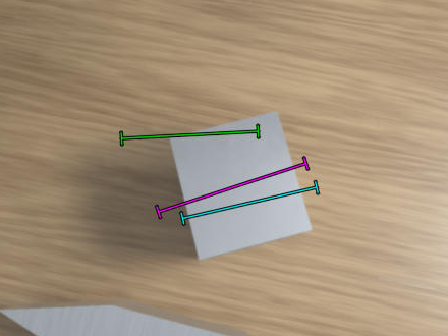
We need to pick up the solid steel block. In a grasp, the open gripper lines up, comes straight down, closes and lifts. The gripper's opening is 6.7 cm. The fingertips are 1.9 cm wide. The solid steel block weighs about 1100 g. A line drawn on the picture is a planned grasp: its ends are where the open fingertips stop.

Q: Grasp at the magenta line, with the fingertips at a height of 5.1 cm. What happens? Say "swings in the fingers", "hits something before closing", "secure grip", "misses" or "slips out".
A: secure grip
